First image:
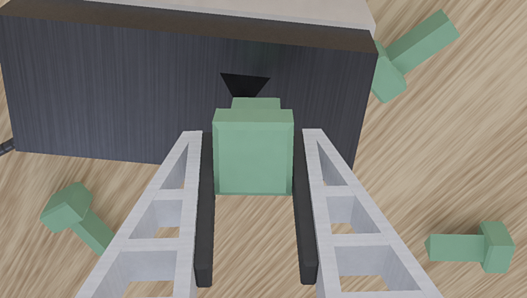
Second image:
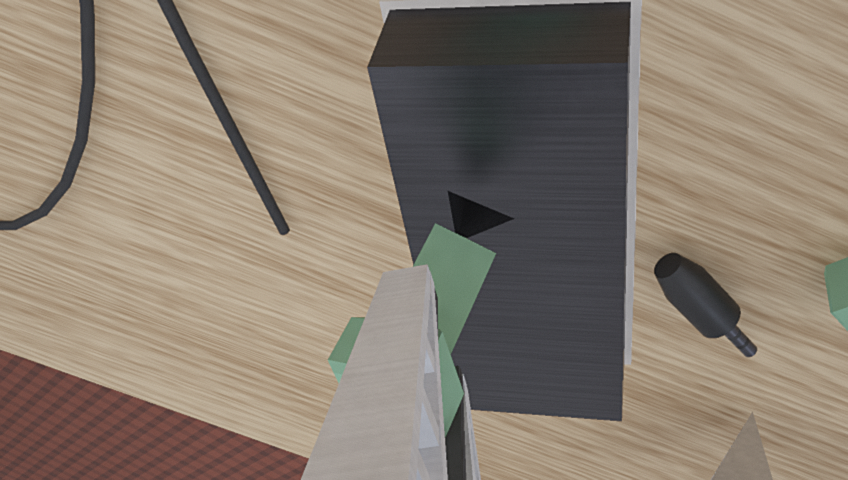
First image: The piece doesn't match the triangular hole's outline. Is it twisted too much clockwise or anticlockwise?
anticlockwise
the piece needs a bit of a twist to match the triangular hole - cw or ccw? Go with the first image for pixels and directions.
cw
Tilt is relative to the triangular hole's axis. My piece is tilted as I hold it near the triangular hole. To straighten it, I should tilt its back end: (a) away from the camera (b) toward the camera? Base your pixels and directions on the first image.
a
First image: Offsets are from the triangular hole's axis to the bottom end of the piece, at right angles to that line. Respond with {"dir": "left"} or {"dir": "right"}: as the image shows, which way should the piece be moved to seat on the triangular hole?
{"dir": "left"}
